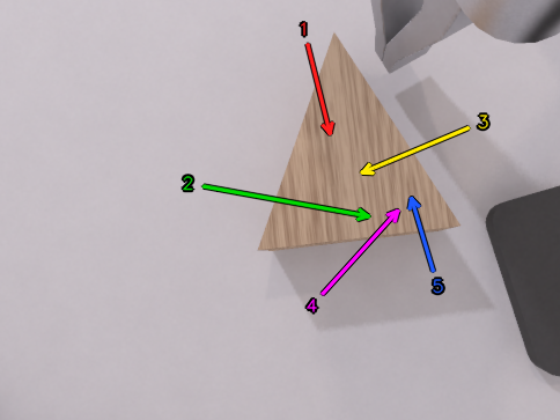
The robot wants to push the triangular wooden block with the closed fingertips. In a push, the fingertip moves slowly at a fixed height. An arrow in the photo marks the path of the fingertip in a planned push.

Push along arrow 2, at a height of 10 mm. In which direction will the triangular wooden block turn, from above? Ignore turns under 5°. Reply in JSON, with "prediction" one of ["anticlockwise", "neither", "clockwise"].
{"prediction": "anticlockwise"}
